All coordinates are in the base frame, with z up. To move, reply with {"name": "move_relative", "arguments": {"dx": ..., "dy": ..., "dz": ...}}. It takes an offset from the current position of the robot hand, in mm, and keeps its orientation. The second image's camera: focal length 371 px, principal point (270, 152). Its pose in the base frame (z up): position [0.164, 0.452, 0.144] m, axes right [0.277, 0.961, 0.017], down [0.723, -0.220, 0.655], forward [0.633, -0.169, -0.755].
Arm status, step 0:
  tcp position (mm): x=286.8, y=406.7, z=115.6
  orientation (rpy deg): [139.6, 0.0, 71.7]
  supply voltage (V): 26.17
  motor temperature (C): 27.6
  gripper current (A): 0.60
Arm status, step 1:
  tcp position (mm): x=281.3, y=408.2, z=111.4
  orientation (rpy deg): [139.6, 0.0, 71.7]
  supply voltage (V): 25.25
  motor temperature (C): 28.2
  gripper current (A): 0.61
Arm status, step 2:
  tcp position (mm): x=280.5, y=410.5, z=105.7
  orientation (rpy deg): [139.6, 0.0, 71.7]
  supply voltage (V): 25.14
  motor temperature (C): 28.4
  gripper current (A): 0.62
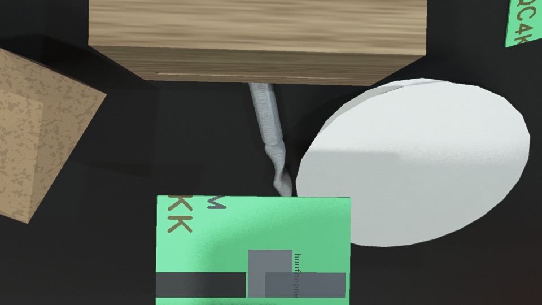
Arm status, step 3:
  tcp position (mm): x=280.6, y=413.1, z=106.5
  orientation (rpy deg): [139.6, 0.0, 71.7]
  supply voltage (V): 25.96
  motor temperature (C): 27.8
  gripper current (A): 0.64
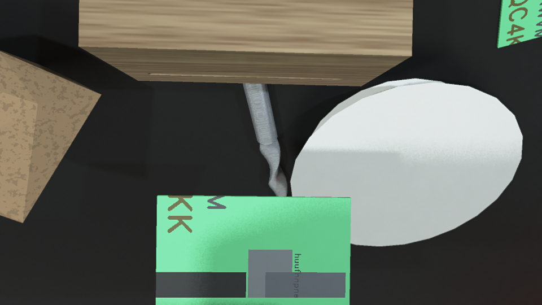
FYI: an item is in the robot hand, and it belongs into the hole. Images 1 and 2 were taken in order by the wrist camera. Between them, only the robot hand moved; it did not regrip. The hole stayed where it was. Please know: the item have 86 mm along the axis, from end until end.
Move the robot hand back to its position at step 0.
{"name": "move_relative", "arguments": {"dx": 6.2, "dy": -6.4, "dz": 9.1}}
